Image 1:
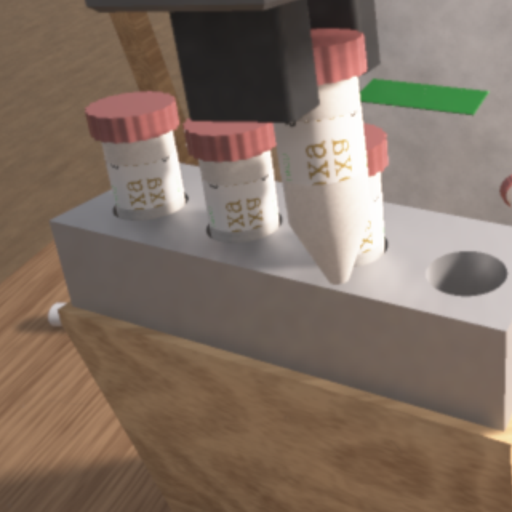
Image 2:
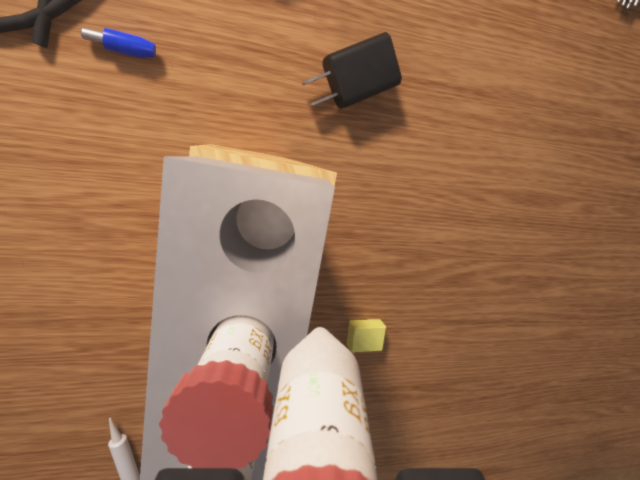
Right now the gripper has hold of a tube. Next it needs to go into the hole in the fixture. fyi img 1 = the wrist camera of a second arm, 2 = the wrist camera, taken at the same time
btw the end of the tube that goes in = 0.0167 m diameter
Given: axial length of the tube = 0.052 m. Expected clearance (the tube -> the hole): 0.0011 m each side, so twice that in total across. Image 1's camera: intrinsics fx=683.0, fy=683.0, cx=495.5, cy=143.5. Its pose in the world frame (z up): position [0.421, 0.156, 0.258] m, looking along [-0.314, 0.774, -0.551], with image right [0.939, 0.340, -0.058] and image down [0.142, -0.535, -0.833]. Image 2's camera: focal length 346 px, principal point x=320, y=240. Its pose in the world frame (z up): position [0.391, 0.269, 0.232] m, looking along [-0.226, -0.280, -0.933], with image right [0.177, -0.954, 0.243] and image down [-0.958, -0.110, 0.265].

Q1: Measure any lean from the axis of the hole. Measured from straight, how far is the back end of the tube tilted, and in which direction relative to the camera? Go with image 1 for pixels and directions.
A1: 4°, away from the camera

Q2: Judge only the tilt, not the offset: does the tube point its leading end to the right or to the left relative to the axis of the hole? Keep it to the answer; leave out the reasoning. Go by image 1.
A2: right

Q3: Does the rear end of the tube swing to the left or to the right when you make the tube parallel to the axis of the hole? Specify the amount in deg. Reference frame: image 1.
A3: 2 deg right

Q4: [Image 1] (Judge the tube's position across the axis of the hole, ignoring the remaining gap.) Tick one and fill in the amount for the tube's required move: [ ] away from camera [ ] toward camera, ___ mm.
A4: Away from camera, 7 mm

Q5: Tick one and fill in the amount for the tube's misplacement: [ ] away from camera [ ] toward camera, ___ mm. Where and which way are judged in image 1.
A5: Toward camera, 7 mm

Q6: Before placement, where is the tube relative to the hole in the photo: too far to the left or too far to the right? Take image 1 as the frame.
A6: It's too far to the left.

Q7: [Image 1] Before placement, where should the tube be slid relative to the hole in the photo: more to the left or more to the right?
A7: It should be slid more to the right.

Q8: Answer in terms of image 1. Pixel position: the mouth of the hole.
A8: x=466, y=272

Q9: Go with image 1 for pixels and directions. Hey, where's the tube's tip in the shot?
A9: x=338, y=279

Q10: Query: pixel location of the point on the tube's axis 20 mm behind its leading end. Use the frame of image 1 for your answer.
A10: x=327, y=193

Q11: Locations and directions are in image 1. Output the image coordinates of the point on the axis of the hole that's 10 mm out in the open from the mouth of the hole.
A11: x=466, y=234

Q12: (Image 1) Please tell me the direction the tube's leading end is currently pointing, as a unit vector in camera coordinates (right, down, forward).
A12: [0.04, 0.94, 0.33]

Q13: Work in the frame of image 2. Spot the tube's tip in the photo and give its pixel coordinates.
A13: x=320, y=334

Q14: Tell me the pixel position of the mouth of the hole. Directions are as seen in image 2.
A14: x=257, y=237

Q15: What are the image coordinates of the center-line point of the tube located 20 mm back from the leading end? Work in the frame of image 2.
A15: x=320, y=390

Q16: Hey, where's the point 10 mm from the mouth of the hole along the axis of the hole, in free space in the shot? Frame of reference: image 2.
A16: x=251, y=247

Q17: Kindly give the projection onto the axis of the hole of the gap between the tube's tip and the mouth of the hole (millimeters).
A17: 5

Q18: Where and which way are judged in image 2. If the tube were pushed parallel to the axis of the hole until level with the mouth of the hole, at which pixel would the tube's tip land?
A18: x=319, y=324

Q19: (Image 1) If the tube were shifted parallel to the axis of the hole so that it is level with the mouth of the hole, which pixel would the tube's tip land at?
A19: x=340, y=299
